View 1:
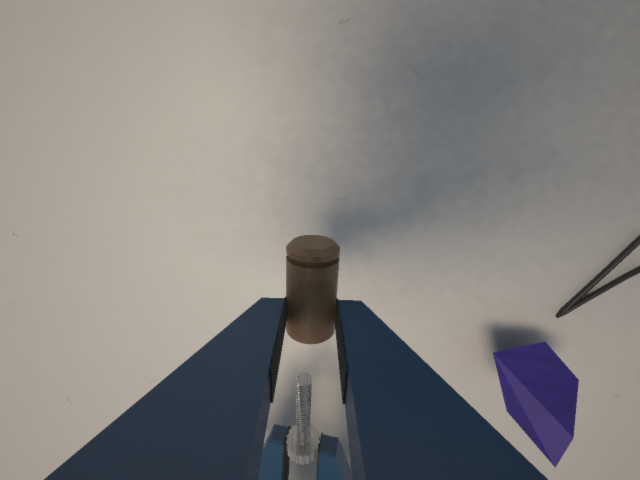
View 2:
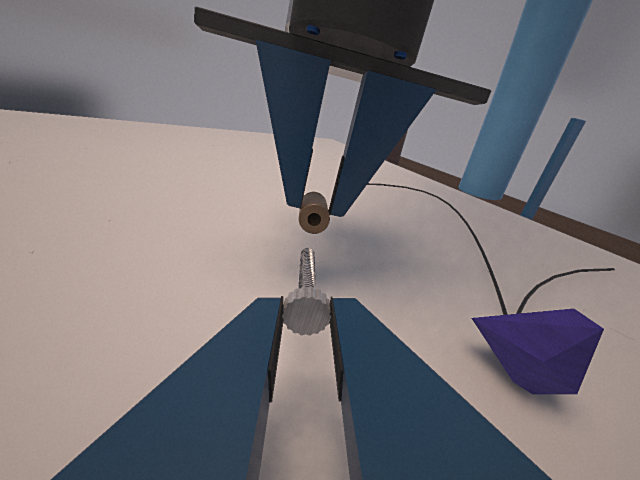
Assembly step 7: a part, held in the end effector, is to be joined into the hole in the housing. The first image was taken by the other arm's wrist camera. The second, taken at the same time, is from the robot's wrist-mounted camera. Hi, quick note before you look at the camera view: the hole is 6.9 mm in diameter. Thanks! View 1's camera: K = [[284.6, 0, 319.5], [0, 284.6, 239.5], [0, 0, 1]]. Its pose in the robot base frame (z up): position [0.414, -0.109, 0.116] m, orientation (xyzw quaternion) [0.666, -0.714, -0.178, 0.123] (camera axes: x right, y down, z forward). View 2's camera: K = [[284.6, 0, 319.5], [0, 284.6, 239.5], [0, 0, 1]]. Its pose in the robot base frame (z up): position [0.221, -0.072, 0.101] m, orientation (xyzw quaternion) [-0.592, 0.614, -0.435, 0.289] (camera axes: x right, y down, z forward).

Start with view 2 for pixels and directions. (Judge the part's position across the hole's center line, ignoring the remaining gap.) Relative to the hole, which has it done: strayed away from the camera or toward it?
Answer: away

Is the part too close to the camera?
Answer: No.

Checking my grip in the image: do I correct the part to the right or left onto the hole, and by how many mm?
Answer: Right, 3 mm

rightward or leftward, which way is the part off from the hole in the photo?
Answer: leftward

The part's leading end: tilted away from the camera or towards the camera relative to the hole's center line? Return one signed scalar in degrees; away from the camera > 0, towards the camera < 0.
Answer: -3
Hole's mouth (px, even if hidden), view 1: [310, 328]
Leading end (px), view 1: [304, 378]
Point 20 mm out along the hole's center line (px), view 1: [308, 377]
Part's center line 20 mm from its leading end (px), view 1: [303, 414]
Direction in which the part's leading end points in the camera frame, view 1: [0.03, -0.93, -0.38]
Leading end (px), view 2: [307, 253]
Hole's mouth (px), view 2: [314, 219]
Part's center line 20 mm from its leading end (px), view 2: [307, 279]
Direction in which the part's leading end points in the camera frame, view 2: [-0.03, -0.42, 0.91]
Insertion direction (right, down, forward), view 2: [-0.03, -0.37, 0.93]
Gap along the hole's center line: 27 mm
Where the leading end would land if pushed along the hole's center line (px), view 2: [307, 231]
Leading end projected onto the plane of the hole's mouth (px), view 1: [305, 316]

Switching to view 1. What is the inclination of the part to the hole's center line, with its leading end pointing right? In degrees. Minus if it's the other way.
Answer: -1
